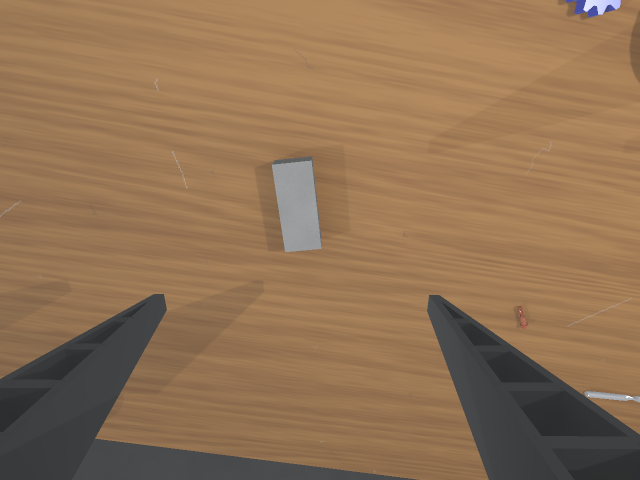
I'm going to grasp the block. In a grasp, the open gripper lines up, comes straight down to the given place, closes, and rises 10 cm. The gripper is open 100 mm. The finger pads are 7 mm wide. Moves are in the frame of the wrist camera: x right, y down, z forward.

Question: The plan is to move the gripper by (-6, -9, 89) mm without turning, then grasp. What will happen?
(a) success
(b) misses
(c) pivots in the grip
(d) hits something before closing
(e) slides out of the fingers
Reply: b

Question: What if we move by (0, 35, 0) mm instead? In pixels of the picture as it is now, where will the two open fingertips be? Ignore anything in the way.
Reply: (165, 393) and (428, 395)

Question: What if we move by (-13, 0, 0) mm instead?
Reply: (131, 303) and (393, 304)

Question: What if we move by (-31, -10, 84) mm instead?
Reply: (173, 262) and (337, 262)
